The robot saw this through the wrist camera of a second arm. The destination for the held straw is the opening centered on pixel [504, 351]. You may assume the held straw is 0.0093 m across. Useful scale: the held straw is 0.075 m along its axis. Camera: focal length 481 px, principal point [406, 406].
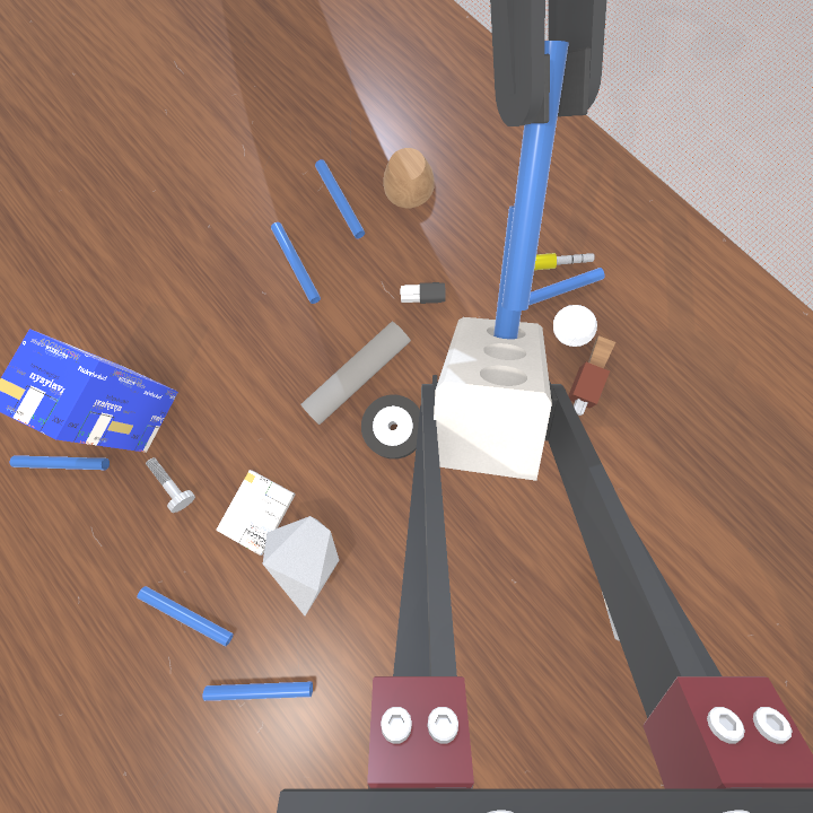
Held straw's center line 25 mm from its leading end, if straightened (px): [525, 233]
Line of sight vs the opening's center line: 67.8 deg
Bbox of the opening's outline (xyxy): [483, 343, 526, 360]
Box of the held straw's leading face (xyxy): [501, 302, 528, 310]
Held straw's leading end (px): [515, 306]
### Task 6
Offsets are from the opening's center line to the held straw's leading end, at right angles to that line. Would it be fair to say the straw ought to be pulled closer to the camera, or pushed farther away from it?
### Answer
pulled
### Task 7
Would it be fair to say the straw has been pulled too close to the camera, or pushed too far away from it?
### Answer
pushed
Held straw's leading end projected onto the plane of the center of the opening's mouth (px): [509, 343]
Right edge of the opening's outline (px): [526, 353]
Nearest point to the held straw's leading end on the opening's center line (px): [510, 313]
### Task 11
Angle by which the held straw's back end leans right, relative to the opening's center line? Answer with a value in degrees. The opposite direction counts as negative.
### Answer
-0.1
